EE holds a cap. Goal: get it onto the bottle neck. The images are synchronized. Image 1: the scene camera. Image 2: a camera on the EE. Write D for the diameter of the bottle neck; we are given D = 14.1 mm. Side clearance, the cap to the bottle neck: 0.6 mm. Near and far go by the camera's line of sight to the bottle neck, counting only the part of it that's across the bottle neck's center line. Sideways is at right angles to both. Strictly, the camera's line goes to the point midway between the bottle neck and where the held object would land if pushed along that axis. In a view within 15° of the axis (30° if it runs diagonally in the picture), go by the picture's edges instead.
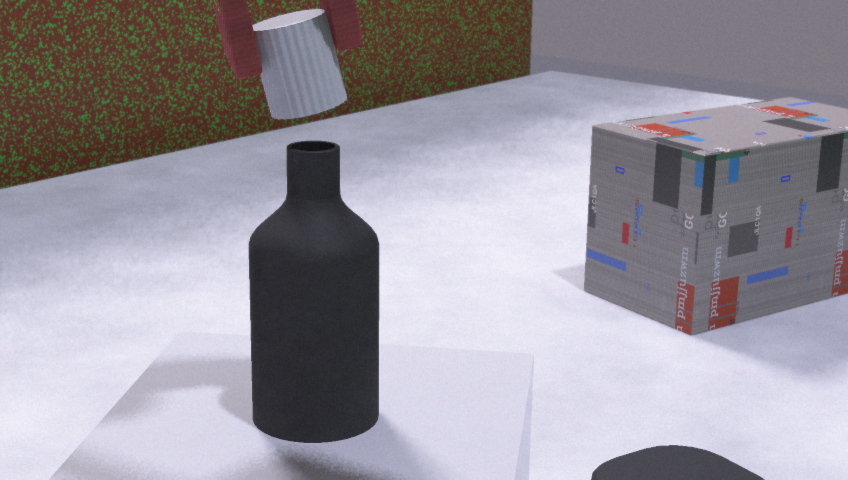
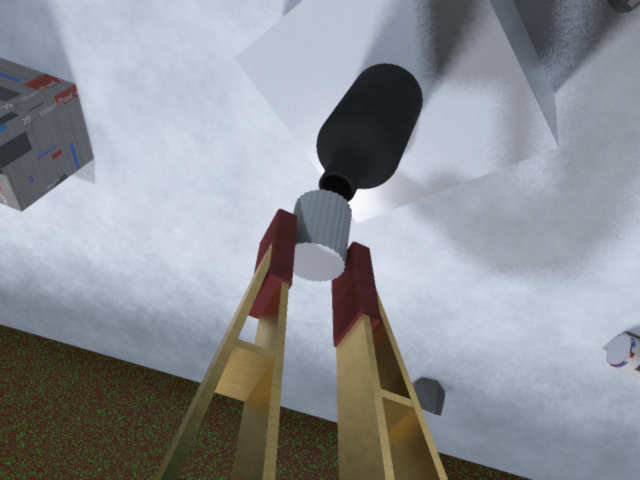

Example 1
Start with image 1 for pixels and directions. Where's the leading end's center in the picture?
(309, 106)
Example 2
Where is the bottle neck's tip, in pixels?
(313, 146)
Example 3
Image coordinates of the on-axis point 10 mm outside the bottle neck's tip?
(312, 108)
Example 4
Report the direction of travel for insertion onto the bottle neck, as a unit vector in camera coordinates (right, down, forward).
[-0.01, 0.96, 0.29]
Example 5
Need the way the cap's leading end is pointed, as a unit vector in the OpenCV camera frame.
[0.22, 0.92, 0.32]
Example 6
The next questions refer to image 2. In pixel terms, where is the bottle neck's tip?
(336, 188)
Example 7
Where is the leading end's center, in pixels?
(323, 210)
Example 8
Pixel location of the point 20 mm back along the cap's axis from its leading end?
(314, 254)
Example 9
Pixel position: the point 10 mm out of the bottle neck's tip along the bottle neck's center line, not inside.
(327, 204)
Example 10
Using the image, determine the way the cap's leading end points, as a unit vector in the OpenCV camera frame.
[0.14, -0.76, 0.64]
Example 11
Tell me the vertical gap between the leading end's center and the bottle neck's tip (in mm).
9.8 mm
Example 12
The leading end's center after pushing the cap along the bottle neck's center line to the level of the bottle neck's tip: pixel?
(332, 195)
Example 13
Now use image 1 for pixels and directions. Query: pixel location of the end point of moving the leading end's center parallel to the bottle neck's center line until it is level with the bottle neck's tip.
(309, 143)
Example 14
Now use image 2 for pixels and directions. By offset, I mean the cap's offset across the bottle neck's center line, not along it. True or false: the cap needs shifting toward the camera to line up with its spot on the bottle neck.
True
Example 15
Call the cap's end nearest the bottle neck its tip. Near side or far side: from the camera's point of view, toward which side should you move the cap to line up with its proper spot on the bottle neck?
Near side
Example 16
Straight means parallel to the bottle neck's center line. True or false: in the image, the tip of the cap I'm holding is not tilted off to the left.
False
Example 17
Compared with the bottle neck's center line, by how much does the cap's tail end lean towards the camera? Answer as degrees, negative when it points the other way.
-3
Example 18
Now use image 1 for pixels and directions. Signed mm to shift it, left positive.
-0.9 mm
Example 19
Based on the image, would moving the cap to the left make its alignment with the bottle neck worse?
Yes
